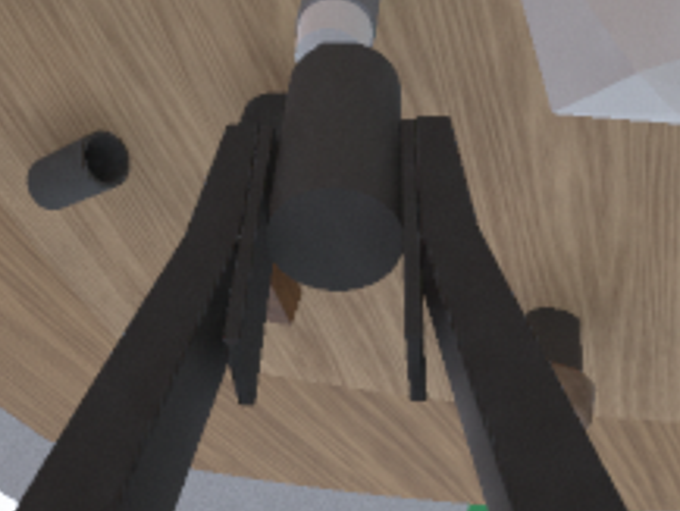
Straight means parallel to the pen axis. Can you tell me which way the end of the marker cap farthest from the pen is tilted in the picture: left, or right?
Right
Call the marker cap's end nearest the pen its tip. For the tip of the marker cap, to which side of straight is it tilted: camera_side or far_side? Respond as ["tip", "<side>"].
["tip", "far_side"]
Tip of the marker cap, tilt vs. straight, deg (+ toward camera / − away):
-2°
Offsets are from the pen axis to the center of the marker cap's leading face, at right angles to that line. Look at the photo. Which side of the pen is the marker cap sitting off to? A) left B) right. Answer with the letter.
B
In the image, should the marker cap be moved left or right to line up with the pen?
Left
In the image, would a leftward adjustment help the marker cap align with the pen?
Yes
